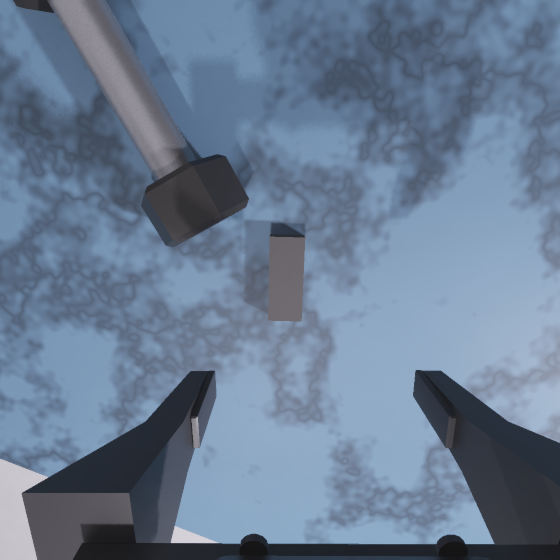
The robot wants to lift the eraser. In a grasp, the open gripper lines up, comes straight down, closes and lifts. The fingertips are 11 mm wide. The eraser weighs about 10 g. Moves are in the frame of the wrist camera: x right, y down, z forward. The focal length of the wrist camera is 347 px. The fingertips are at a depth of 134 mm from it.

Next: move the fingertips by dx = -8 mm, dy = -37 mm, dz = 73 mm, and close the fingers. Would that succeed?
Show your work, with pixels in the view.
Open fingertips: (226, 284) and (353, 284)
Their height above the table: 16 mm
Way in: clear.
Between the pads: nothing. They close 4 mm short of it.
Answer: No

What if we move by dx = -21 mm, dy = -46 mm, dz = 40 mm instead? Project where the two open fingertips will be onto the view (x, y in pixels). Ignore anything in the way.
(188, 267) and (339, 266)

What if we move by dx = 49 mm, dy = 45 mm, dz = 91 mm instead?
(317, 411) and (434, 411)
